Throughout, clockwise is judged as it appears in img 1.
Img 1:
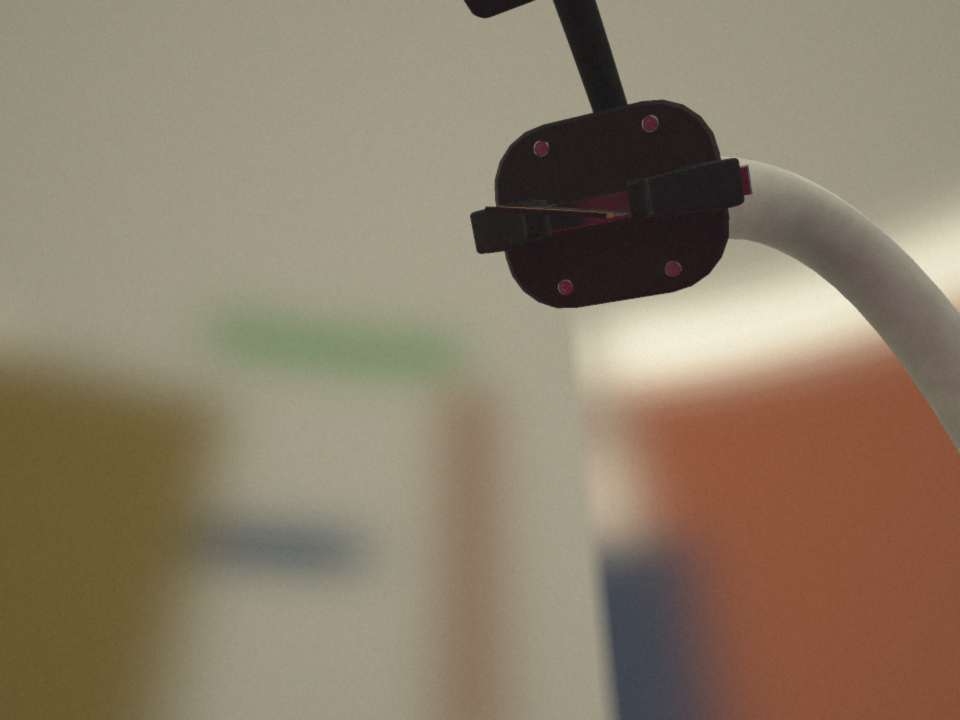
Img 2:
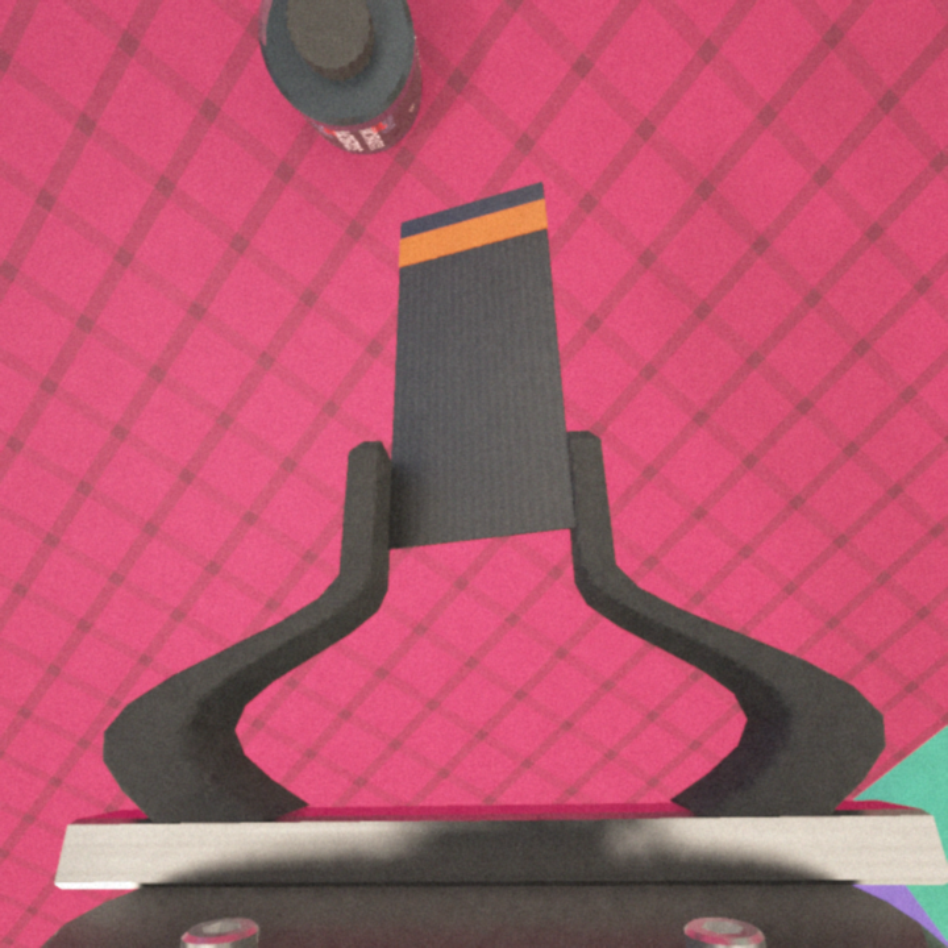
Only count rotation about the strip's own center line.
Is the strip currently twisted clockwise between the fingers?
Yes
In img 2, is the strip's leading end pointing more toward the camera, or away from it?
Away
